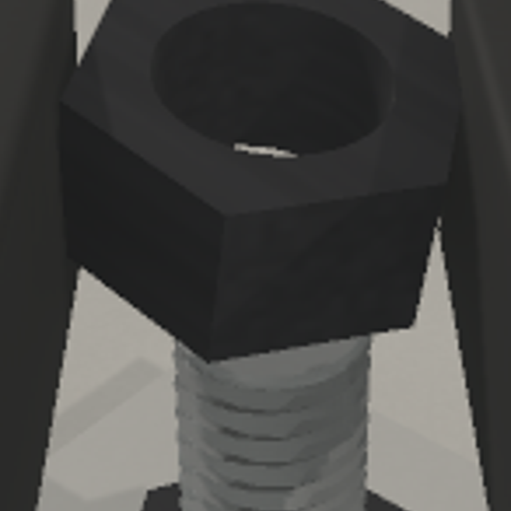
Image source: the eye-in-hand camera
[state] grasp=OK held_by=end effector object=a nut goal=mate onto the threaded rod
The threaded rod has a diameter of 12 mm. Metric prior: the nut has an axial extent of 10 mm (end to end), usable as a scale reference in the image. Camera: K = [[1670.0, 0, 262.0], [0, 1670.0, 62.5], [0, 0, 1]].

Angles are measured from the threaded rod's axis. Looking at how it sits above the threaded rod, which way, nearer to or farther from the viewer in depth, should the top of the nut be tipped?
Away from the viewer

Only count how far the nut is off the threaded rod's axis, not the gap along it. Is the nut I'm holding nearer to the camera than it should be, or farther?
It's nearer than it should be.

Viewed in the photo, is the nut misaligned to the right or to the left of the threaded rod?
Left

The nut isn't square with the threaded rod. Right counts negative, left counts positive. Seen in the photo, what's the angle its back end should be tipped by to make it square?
6.2°

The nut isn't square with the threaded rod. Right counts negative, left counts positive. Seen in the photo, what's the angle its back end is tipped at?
-6.2°
